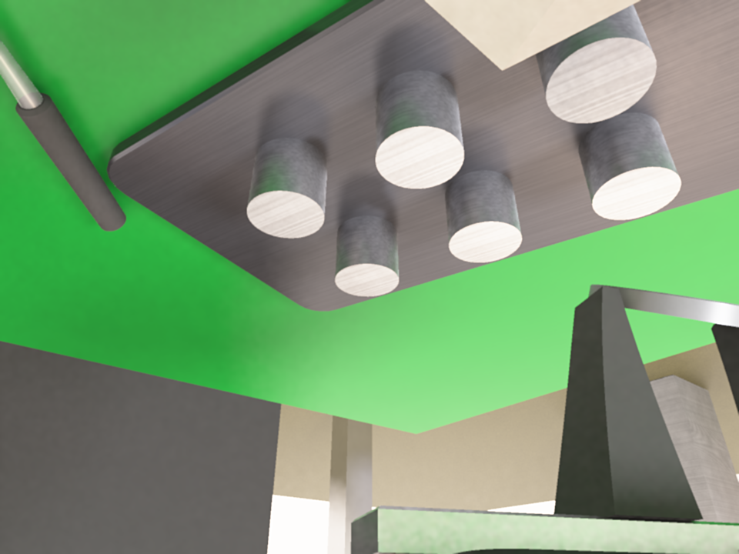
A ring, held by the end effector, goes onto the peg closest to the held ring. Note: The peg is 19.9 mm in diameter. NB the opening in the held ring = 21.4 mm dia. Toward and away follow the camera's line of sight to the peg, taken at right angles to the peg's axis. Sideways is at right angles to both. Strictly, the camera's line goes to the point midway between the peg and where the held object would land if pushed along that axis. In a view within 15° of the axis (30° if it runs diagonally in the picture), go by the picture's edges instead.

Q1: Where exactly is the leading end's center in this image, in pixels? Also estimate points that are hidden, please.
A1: (670, 296)

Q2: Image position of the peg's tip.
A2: (635, 195)

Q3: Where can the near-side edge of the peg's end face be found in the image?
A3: (627, 171)

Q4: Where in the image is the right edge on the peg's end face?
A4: (680, 180)

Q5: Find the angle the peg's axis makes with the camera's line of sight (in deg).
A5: 55

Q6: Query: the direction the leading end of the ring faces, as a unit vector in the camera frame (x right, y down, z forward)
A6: [0.16, -0.99, -0.02]

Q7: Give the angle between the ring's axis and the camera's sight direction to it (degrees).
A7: 88

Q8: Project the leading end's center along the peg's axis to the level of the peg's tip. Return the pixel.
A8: (634, 186)

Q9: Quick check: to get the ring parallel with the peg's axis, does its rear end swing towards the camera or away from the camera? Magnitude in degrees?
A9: 23 degrees towards

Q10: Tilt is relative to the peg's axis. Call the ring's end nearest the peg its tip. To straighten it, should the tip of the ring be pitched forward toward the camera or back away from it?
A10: The tip should be pitched back away from the camera.

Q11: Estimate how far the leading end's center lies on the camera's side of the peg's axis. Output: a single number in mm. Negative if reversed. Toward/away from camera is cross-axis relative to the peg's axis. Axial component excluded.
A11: 3.7
